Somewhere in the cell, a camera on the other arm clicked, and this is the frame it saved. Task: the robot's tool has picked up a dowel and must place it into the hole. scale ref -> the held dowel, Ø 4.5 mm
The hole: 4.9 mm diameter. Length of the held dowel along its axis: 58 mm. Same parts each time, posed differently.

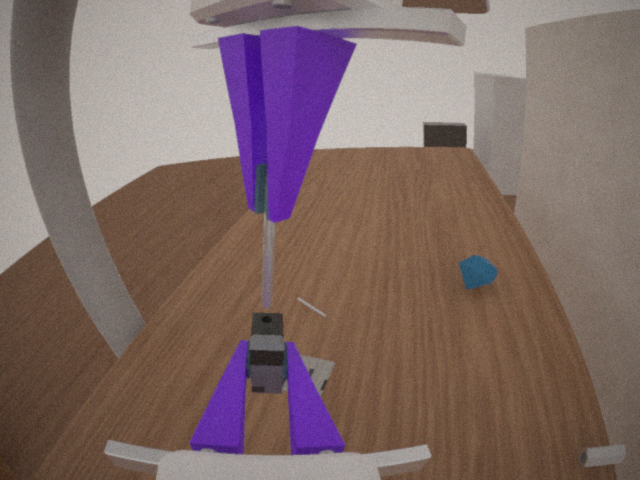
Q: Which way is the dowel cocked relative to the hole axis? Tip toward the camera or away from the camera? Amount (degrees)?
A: 0 degrees
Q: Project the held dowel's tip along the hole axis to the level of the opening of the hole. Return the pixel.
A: (266, 319)
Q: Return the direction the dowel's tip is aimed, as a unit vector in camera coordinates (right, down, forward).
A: [-0.11, 0.89, 0.45]

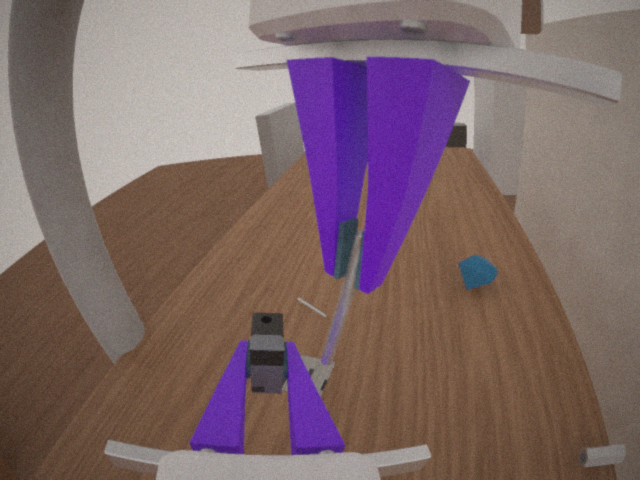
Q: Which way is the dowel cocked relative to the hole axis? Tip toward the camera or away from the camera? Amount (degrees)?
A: 4 degrees away
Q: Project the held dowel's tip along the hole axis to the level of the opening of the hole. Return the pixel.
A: (326, 362)
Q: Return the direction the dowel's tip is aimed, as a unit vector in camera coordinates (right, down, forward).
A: [-0.17, 0.85, 0.50]

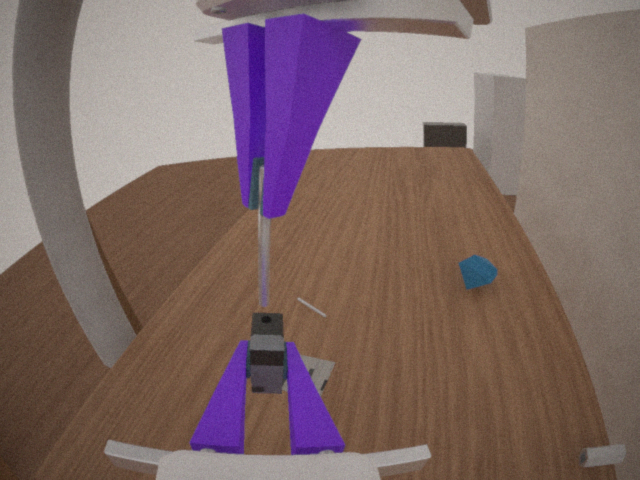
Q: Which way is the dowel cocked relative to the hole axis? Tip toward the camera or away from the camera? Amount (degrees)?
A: 1 degree away
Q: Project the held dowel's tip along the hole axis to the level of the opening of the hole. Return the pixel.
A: (263, 323)
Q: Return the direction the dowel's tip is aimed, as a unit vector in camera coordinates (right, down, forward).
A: [-0.09, 0.88, 0.47]

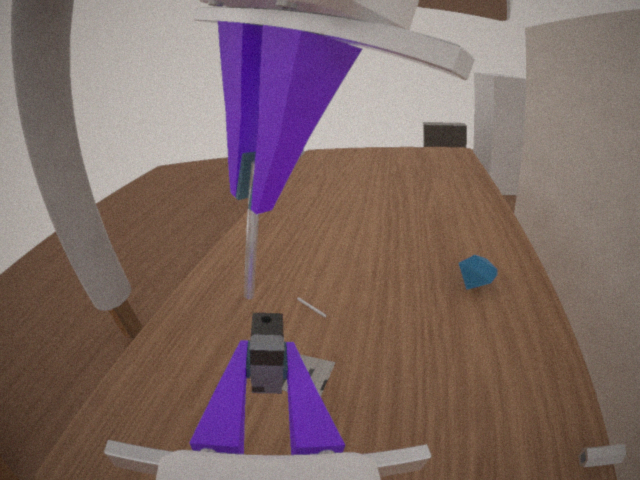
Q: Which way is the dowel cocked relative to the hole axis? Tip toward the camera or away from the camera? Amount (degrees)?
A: 1 degree toward
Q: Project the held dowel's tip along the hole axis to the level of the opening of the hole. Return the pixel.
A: (249, 315)
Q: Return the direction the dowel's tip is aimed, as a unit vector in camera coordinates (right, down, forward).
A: [-0.15, 0.89, 0.43]

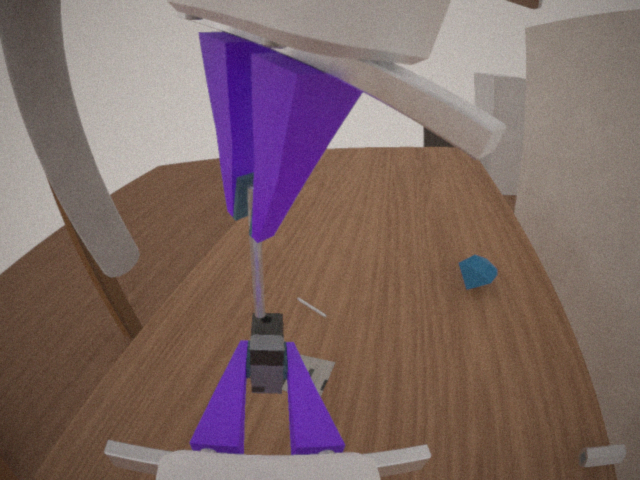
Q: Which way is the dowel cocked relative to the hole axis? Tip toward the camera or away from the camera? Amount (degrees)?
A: 3 degrees away
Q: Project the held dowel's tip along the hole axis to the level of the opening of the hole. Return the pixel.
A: (260, 323)
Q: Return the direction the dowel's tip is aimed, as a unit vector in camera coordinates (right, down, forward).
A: [-0.06, 0.86, 0.50]

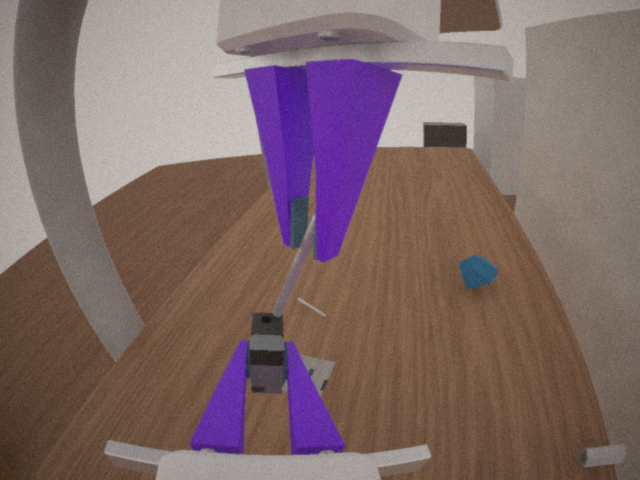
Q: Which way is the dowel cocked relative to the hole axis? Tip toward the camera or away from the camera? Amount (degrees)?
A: 15 degrees away
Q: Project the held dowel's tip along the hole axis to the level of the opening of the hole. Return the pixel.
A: (277, 314)
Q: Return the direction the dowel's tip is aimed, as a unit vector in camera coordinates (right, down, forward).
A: [-0.33, 0.72, 0.61]

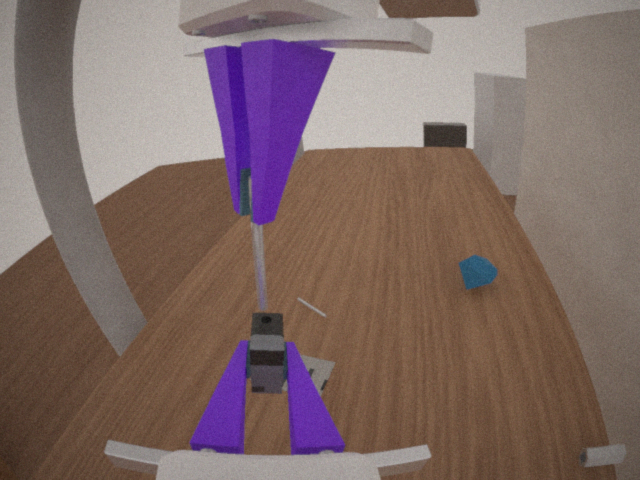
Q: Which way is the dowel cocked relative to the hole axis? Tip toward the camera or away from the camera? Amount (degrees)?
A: 3 degrees toward
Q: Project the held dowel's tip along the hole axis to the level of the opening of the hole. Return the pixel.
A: (263, 316)
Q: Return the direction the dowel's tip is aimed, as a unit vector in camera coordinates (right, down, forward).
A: [-0.02, 0.91, 0.41]

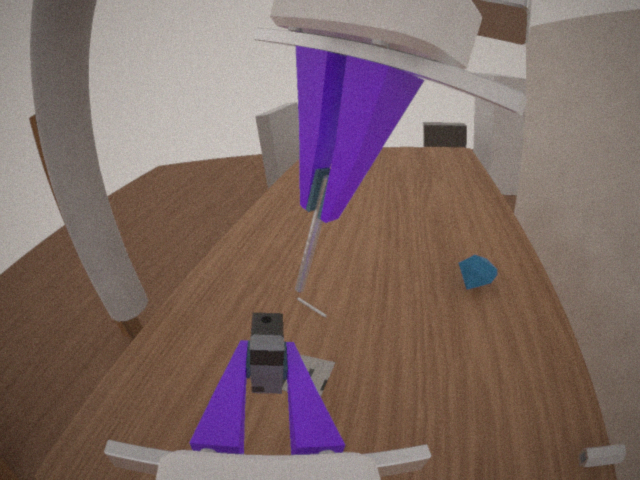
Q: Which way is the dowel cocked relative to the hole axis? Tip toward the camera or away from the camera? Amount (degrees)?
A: 6 degrees away
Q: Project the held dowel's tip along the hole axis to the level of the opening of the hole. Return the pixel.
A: (298, 298)
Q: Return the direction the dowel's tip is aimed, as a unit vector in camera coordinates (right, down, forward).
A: [-0.23, 0.82, 0.52]
